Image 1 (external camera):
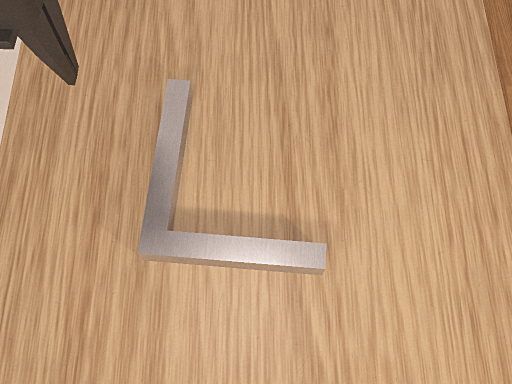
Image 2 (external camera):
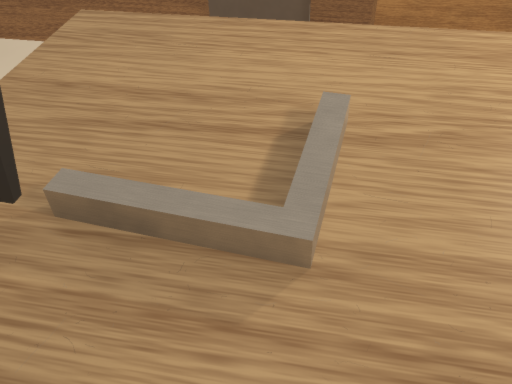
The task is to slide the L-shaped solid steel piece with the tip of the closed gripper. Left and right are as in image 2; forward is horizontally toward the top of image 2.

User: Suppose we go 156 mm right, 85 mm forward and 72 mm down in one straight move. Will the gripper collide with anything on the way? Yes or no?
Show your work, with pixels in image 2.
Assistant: Path of the gripper's tip: (1, 198) to (357, 183)
Height above the table: 72 mm to 0 mm
After 135 mm, a finger hits the L-shaped solid steel piece at (290, 185).
Answer: Yes
